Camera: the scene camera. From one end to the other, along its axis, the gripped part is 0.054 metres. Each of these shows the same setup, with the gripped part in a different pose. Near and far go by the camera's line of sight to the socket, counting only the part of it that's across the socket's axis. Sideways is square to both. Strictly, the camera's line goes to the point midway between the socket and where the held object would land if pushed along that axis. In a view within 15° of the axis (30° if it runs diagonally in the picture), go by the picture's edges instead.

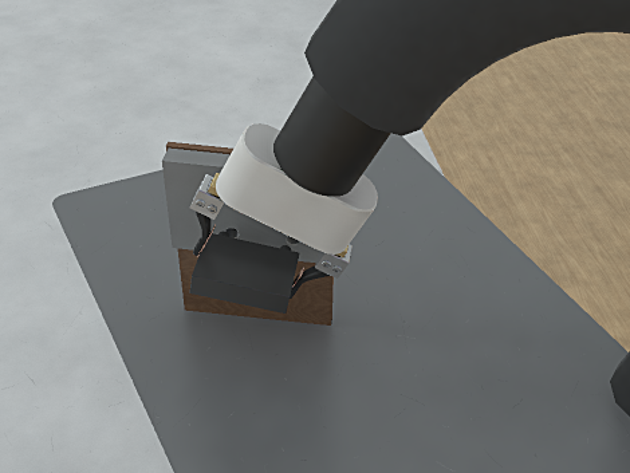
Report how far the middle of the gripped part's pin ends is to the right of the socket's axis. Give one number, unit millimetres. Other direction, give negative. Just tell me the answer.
-3.6
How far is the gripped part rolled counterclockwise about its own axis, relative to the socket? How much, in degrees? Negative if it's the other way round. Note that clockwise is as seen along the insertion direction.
-10
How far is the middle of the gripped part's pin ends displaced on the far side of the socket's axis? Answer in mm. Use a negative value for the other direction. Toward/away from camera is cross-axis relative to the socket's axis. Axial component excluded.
-1.3
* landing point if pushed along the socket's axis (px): x=257, y=234
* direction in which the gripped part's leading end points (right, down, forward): [0.05, -0.62, 0.78]

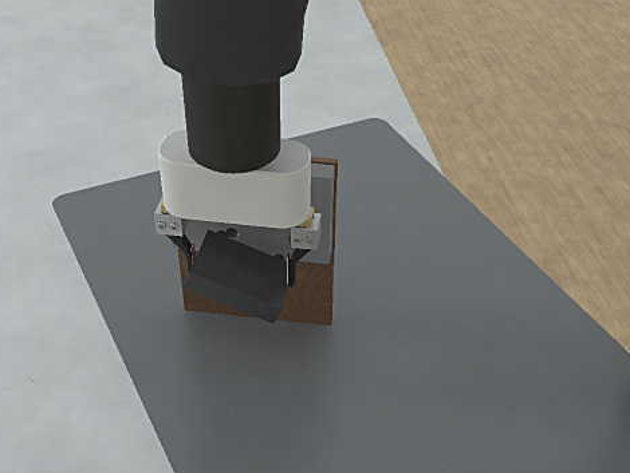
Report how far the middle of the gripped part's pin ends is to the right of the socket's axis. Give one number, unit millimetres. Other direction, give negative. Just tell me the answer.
-5.6
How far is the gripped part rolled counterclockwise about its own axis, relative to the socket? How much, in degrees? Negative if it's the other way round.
-22
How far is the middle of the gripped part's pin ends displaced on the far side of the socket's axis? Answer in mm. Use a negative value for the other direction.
5.6
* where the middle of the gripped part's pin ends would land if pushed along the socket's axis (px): x=252, y=240
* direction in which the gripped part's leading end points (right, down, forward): [0.08, -0.61, 0.78]

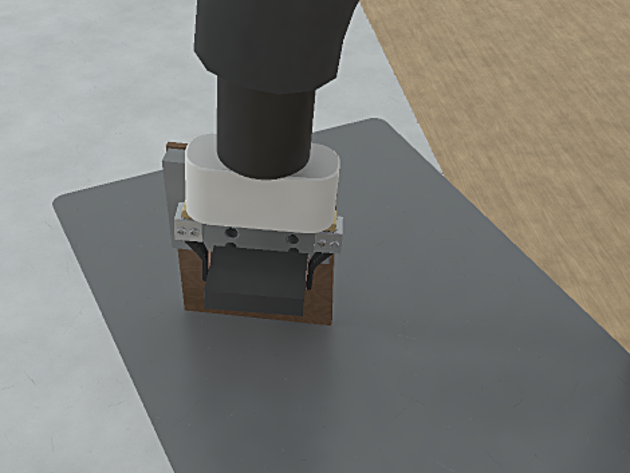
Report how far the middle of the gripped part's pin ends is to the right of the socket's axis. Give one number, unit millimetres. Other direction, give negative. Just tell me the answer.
2.5
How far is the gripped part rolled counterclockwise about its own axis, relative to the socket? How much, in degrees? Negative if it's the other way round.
-4
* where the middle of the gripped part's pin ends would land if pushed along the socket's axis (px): x=265, y=237
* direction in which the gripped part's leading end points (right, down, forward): [-0.03, -0.63, 0.77]

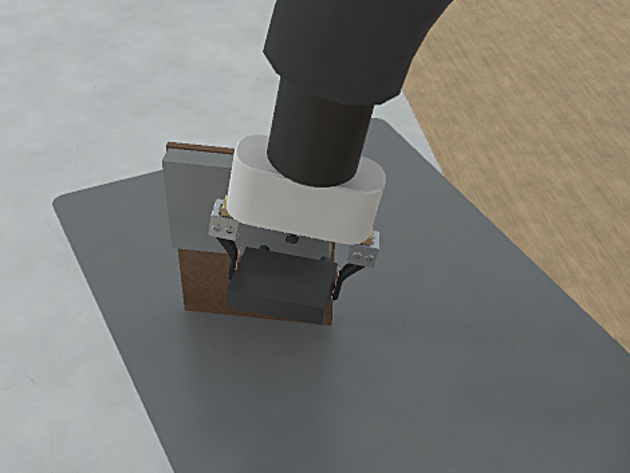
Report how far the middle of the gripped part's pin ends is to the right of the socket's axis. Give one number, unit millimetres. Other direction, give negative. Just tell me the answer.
25.4
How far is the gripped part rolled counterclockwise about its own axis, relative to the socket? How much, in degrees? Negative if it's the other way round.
-2
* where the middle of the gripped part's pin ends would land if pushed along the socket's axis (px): x=298, y=242
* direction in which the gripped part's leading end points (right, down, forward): [0.15, -0.61, 0.78]

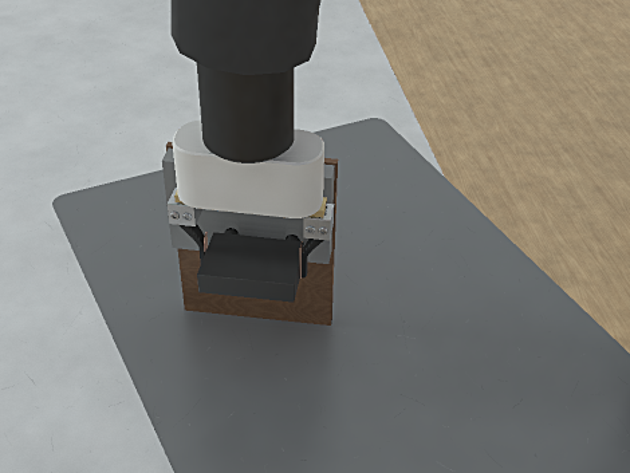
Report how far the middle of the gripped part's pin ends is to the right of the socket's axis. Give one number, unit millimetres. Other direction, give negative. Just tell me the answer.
0.0
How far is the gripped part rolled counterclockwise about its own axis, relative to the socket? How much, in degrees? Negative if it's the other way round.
0
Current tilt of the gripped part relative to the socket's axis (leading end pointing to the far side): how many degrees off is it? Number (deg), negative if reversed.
0
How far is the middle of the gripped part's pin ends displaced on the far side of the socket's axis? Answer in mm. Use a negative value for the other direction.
0.0
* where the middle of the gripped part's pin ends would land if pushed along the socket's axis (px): x=262, y=236
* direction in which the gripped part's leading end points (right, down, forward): [0.07, -0.62, 0.78]

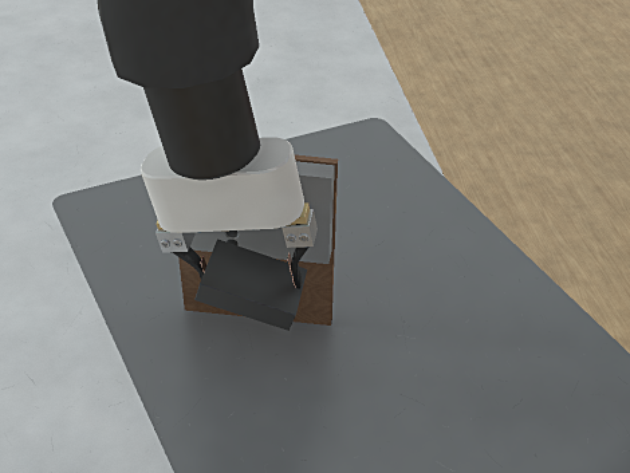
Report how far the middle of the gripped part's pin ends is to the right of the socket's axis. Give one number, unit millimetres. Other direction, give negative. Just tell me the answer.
3.6
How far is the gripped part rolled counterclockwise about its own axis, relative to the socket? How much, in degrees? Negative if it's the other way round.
-17
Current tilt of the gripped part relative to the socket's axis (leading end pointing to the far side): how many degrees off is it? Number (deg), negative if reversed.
-1
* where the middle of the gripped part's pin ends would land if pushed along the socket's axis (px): x=267, y=237
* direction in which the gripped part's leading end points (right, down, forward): [0.08, -0.62, 0.78]

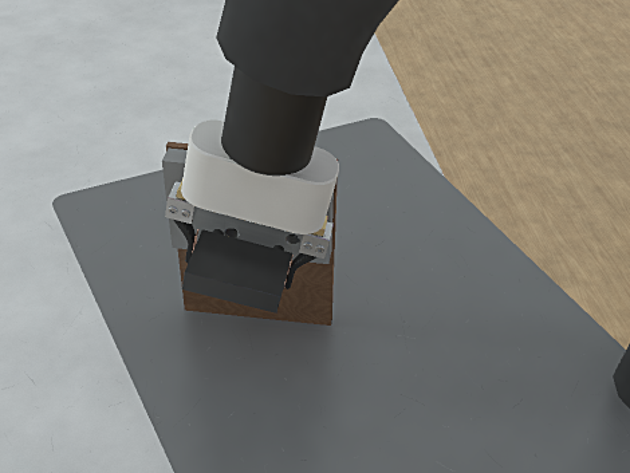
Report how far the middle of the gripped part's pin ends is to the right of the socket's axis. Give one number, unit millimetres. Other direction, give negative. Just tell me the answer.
-8.1
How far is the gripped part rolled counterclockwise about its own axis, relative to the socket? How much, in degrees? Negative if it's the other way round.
-12
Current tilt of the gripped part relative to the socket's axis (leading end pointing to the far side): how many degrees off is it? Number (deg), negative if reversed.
0
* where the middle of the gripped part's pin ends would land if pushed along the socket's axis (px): x=250, y=236
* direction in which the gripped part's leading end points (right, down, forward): [0.07, -0.62, 0.78]

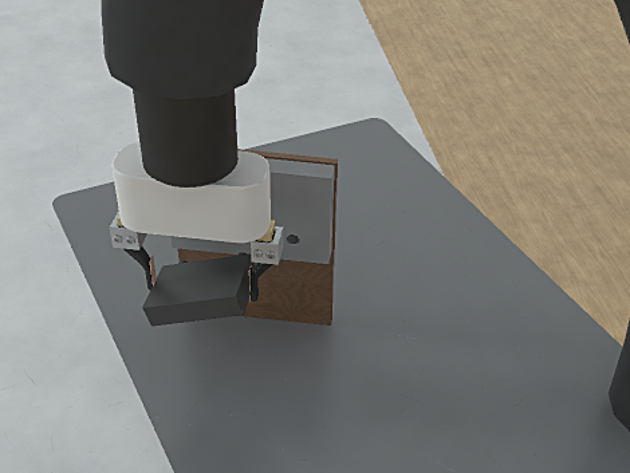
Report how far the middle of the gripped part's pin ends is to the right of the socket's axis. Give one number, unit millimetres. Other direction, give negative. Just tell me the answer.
-26.4
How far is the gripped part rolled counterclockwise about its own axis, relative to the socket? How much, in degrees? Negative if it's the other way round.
17
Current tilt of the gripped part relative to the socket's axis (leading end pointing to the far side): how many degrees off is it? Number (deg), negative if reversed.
3
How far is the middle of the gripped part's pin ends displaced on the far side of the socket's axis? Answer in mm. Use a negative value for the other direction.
14.6
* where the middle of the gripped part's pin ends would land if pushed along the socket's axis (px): x=221, y=239
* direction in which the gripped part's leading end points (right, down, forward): [0.07, -0.57, 0.82]
